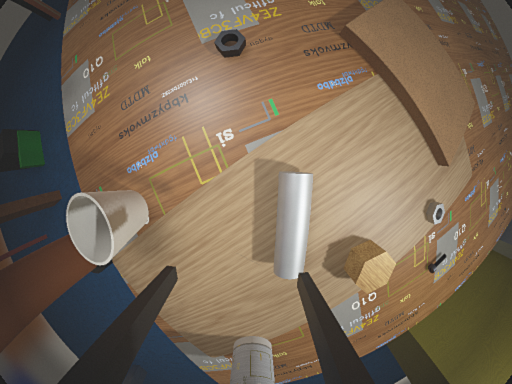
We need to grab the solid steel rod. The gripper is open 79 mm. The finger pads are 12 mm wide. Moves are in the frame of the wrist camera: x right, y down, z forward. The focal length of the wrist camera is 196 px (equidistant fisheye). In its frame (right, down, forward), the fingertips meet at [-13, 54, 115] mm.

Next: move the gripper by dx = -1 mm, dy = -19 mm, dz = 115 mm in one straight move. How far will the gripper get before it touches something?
About 84 mm

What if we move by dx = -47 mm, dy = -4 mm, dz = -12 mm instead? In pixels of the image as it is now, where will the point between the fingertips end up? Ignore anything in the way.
[159, 274]

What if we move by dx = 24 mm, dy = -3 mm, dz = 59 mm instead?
[267, 248]

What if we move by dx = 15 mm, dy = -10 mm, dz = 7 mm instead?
[259, 260]

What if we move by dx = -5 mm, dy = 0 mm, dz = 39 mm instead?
[234, 258]
